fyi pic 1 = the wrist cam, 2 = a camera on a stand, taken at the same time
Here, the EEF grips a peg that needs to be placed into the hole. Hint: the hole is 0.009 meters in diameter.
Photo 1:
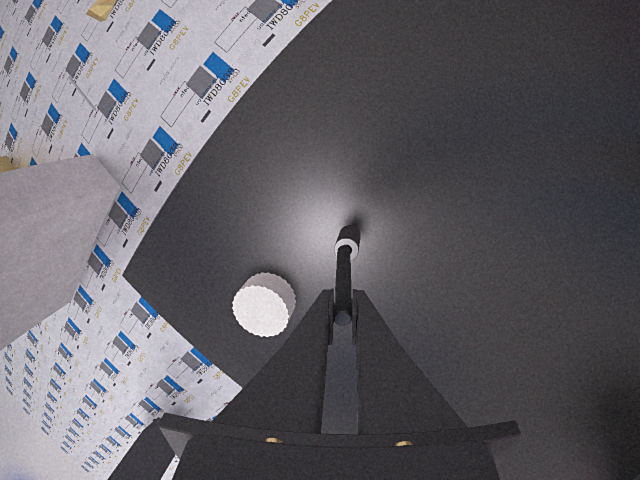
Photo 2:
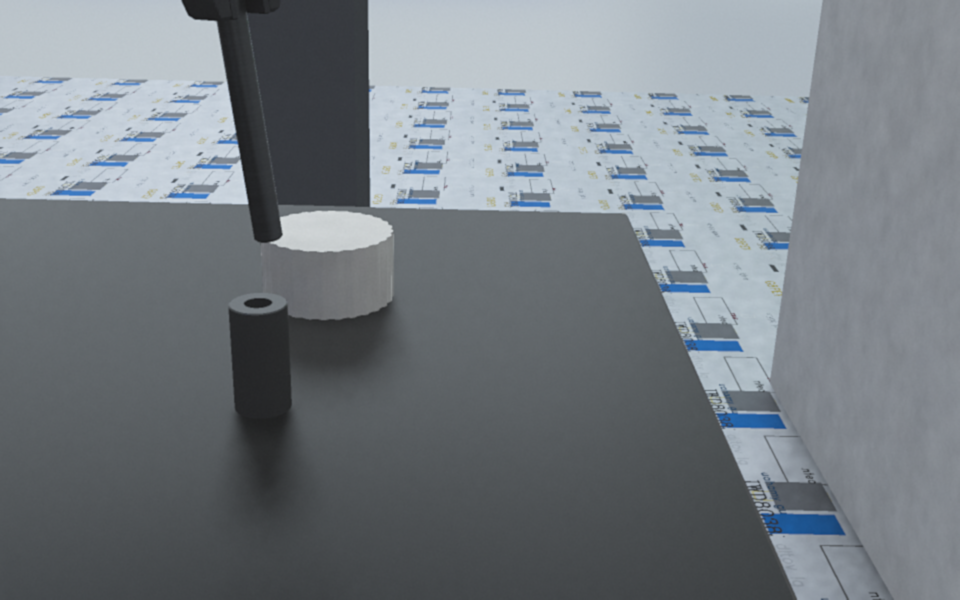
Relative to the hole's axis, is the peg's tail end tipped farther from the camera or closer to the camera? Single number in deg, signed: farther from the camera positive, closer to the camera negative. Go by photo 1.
3

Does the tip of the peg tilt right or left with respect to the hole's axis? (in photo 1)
Left

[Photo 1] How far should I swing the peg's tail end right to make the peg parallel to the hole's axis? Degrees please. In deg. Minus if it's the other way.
-6

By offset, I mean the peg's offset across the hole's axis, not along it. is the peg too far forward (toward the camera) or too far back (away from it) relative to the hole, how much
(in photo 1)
too far forward, 8 mm

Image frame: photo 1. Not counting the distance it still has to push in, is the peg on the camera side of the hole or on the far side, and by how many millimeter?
On the camera side, 8 mm.
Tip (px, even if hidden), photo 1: (343,250)
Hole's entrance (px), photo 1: (346,250)
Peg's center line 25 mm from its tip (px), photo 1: (343,267)
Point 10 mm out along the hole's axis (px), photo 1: (345,254)
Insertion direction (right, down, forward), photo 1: [0.16, -0.31, 0.94]
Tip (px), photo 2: (268,238)
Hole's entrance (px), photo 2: (258,303)
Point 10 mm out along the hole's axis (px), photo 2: (256,273)
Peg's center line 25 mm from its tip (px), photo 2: (255,159)
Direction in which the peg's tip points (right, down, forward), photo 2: [0.09, 0.92, 0.37]
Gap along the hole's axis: 24 mm
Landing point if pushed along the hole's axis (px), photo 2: (272,310)
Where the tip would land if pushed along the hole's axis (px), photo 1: (346,239)
